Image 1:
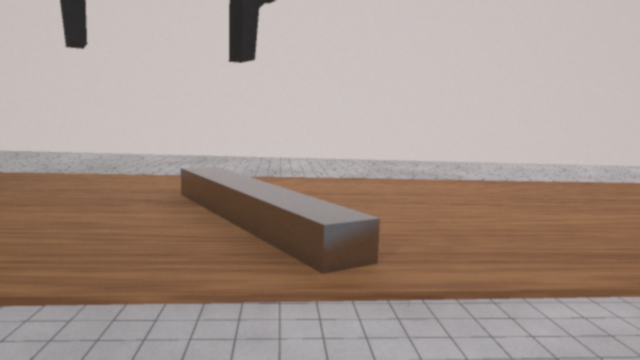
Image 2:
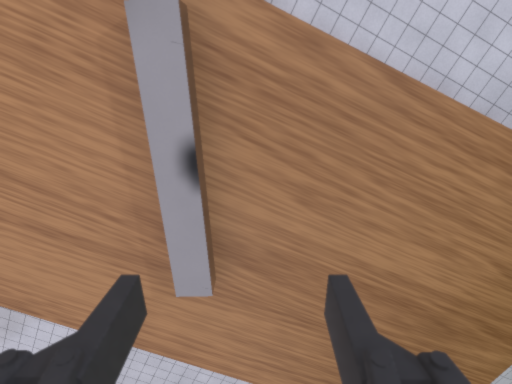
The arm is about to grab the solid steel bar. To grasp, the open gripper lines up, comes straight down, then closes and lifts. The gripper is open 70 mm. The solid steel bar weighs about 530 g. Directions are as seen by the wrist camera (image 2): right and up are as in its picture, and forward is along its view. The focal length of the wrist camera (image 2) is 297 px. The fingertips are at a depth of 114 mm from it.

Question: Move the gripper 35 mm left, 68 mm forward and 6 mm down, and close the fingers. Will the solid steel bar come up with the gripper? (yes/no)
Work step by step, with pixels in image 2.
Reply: Open fingertips: (127, 266) and (241, 266)
Their height above the table: 20 mm
Way in: clear.
Between the pads: nothing. They close 3 mm short of it.
Answer: no

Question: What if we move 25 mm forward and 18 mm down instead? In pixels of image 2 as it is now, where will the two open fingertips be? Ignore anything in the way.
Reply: (163, 315) and (313, 316)

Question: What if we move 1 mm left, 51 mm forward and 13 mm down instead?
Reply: (176, 287) and (302, 287)

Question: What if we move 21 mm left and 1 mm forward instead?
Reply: (89, 294) and (270, 295)

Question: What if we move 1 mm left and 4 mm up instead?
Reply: (140, 285) and (322, 285)

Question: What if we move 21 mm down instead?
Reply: (143, 350) and (326, 351)

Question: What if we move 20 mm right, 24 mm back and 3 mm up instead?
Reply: (177, 312) and (410, 312)

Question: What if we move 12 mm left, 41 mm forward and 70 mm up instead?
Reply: (151, 135) and (284, 134)

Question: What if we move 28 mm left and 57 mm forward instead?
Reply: (133, 260) and (254, 260)
